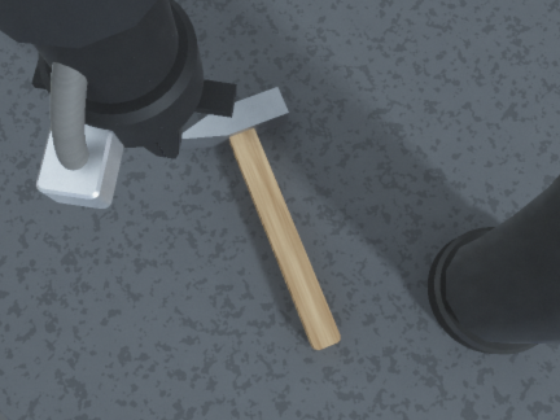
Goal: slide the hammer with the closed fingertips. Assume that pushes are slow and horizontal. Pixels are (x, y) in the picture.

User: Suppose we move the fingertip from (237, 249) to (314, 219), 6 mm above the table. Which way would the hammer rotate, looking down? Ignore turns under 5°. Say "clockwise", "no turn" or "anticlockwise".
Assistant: anticlockwise
